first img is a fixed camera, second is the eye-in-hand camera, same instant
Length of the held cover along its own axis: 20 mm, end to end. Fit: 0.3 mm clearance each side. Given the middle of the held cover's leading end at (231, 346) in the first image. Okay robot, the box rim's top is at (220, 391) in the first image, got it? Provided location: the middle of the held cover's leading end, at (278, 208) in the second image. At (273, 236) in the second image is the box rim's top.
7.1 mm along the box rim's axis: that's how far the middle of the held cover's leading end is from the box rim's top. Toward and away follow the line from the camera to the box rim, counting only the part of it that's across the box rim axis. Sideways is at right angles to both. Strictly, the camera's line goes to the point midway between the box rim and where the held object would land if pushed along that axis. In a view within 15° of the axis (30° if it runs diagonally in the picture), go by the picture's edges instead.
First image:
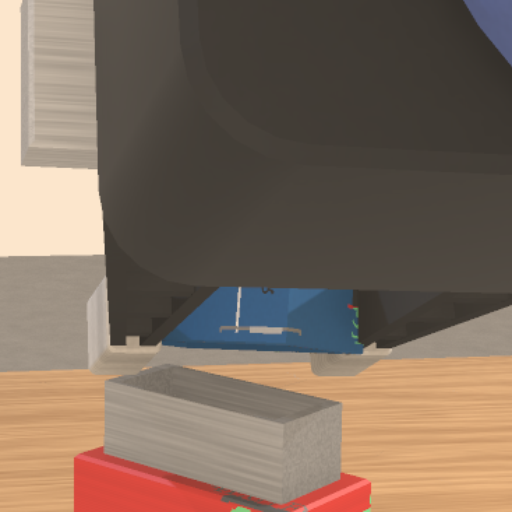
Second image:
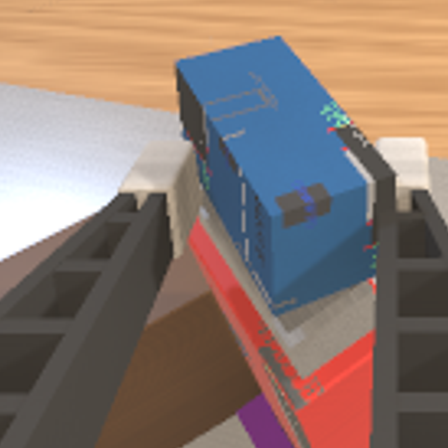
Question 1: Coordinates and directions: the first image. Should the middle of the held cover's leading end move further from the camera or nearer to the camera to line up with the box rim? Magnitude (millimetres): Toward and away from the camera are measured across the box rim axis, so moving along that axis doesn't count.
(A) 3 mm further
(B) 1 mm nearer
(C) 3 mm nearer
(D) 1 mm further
B
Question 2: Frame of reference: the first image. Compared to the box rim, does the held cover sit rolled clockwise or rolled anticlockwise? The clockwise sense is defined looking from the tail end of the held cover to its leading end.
Clockwise
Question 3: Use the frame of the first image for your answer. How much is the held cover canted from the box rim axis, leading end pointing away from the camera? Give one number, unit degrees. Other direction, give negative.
-16
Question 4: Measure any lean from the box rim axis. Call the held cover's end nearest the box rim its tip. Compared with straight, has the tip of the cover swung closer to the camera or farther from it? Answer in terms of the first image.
closer
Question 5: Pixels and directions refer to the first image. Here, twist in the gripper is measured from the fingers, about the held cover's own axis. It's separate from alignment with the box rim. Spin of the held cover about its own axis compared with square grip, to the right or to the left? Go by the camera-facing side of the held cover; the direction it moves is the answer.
Right
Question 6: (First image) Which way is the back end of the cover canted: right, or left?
It's canted right.
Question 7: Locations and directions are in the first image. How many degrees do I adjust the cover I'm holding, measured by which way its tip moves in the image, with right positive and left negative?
3°
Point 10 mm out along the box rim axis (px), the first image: (221, 330)
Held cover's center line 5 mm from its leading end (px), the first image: (233, 316)
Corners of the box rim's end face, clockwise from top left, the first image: (104, 380), (167, 363), (342, 402), (283, 423)
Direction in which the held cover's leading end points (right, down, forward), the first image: [-0.08, 0.98, -0.21]
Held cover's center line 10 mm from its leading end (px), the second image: (277, 162)
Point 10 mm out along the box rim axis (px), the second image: (262, 204)
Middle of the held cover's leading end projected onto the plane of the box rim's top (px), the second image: (285, 231)
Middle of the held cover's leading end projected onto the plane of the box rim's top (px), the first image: (231, 389)
